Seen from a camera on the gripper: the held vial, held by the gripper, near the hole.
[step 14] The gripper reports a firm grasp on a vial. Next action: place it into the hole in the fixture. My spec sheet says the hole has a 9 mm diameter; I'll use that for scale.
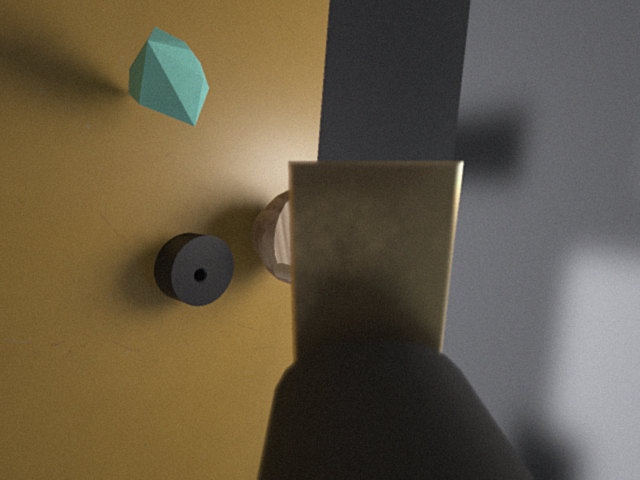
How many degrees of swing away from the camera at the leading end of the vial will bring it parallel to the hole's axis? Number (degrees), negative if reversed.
-0.6
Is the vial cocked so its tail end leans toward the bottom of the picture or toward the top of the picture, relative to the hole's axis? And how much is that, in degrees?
down, 2.5 deg
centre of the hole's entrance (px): (200, 275)
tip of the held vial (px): (276, 268)
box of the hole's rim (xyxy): [194, 268, 206, 281]
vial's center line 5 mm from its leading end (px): (282, 270)
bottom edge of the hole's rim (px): (198, 281)
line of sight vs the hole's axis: 36.5 deg
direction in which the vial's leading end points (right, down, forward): [-0.80, -0.15, 0.58]
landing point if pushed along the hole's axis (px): (204, 253)
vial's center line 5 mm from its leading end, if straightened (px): (282, 269)
